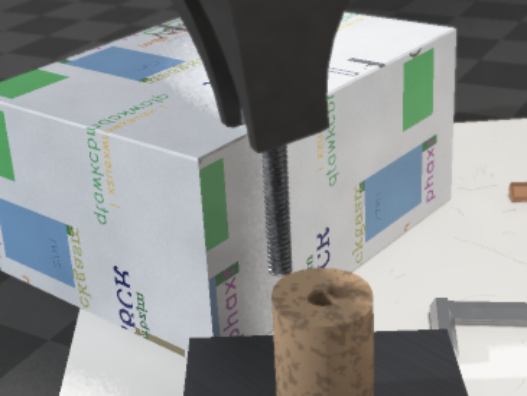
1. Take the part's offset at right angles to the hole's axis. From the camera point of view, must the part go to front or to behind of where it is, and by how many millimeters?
To front, 1.0 mm
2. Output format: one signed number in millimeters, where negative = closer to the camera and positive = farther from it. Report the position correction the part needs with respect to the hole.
-1.0
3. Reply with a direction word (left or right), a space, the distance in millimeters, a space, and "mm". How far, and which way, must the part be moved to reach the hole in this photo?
right 8.3 mm
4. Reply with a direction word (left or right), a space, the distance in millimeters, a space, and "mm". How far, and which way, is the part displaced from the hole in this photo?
left 8.3 mm
